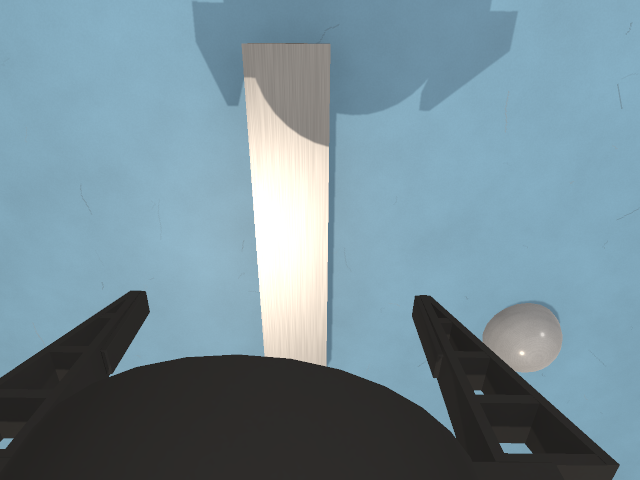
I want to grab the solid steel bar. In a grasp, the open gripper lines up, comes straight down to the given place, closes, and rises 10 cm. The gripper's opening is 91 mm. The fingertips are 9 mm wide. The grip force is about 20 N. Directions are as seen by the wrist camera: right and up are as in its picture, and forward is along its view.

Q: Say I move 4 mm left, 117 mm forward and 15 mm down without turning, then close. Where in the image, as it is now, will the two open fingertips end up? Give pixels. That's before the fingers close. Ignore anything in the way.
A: [220, 296] and [365, 299]

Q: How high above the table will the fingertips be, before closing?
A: 12 mm

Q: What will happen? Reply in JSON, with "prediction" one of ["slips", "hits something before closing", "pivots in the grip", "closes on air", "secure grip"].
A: {"prediction": "pivots in the grip"}

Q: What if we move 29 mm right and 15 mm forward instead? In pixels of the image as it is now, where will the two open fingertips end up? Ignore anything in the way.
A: [240, 295] and [478, 299]

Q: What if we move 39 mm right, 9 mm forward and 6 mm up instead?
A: [264, 281] and [512, 285]
